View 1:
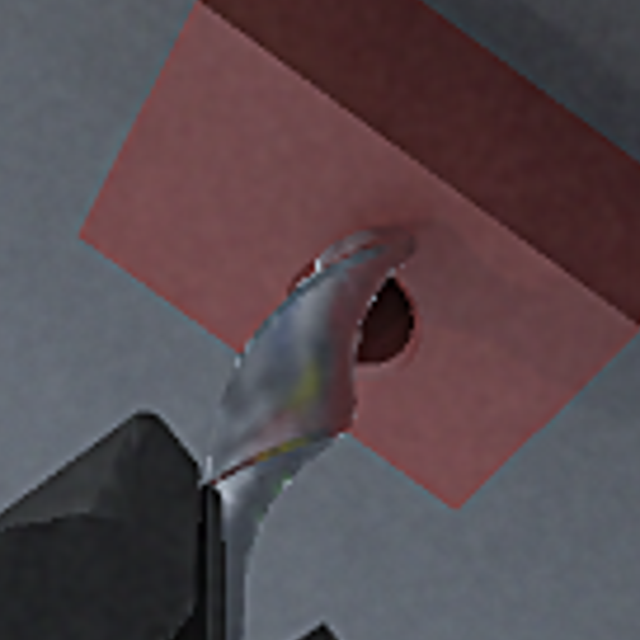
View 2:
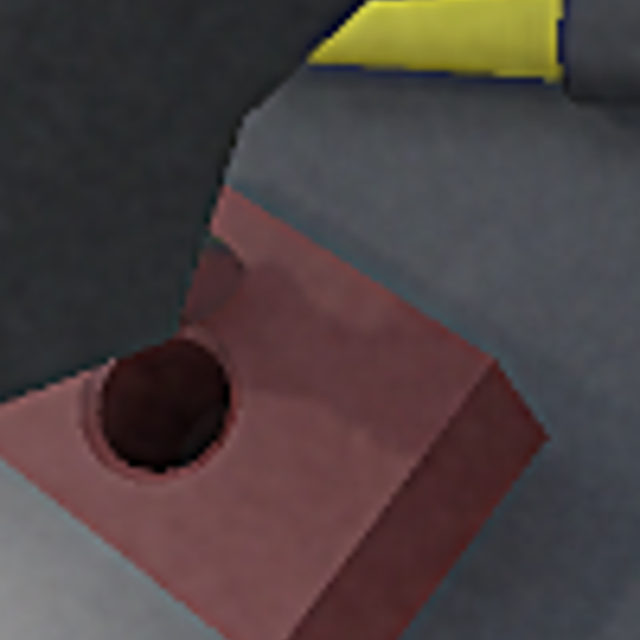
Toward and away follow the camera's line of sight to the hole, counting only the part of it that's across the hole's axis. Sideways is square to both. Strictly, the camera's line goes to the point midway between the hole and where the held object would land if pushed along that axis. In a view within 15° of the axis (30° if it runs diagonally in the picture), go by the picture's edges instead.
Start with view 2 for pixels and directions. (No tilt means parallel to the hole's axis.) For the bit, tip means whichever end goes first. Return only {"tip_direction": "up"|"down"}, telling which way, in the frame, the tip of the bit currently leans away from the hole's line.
{"tip_direction": "up"}
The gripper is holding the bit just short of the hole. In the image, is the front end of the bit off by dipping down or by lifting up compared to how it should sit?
up
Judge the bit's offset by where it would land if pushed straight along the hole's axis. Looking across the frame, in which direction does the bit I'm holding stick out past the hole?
To the right.
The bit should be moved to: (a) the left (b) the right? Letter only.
a
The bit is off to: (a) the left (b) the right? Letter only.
b
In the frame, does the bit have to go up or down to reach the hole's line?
It has to go down in the frame.
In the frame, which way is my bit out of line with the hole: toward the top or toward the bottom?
top
